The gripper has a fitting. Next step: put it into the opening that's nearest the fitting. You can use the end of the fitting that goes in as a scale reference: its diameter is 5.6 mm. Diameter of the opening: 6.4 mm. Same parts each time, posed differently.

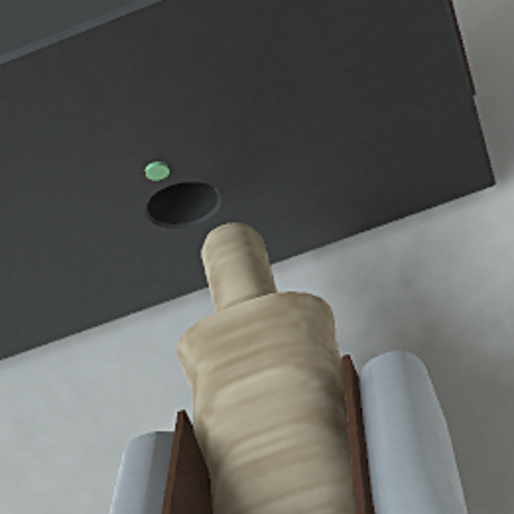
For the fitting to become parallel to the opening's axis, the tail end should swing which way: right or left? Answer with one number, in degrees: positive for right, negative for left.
-1

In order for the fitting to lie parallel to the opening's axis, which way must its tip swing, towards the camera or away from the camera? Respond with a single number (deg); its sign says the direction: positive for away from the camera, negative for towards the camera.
-2
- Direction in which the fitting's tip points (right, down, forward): [-0.23, -0.83, 0.50]
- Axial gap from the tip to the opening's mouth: 4 mm

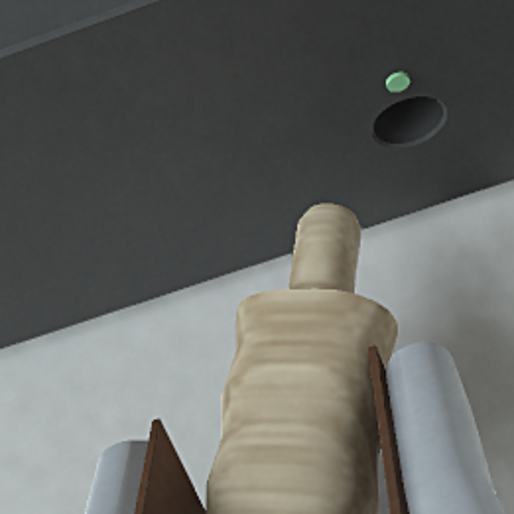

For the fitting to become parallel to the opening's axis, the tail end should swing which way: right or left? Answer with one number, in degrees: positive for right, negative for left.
20
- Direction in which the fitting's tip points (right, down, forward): [0.14, -0.89, 0.44]
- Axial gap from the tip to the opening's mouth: 7 mm

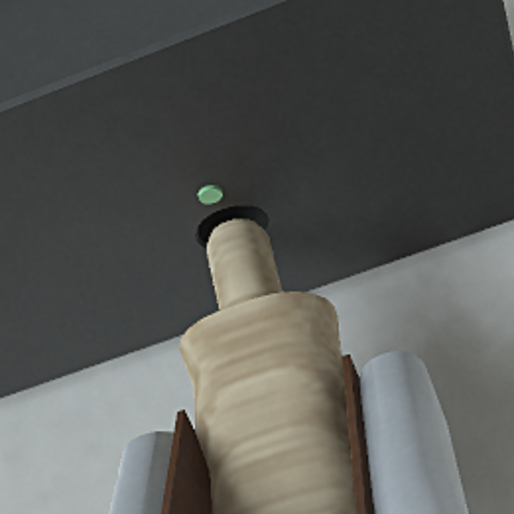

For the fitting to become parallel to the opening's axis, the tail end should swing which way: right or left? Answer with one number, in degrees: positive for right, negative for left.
0

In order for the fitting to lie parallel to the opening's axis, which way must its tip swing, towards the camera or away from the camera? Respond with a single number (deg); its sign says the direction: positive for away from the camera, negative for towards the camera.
0
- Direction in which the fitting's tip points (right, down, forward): [-0.21, -0.85, 0.48]
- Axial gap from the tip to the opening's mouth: 1 mm

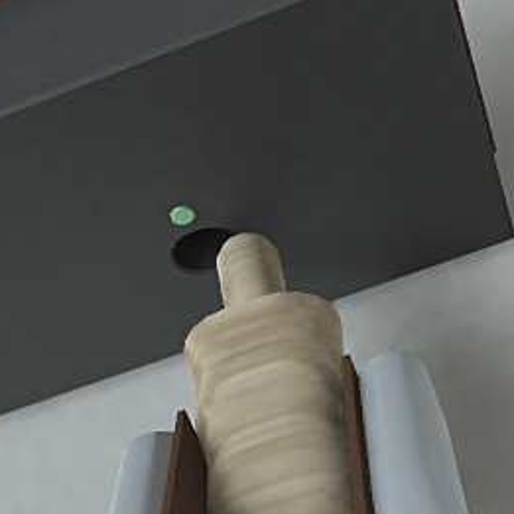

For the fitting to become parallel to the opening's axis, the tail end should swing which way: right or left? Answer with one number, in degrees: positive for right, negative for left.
1

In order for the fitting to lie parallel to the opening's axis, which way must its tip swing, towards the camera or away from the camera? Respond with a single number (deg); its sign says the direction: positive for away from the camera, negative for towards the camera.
-4
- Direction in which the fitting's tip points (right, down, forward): [-0.17, -0.78, 0.60]
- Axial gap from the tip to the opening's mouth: 1 mm

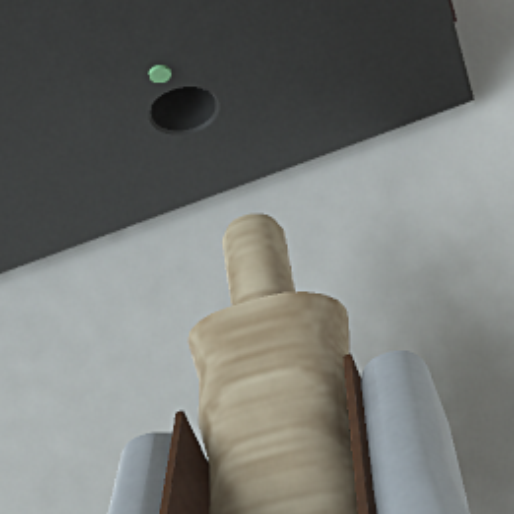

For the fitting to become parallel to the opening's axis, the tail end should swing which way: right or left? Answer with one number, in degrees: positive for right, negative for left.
4

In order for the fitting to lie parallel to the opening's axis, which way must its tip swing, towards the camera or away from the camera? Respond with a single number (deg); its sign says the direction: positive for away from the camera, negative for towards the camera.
1
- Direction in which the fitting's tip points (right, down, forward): [-0.15, -0.87, 0.46]
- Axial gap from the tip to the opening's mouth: 17 mm
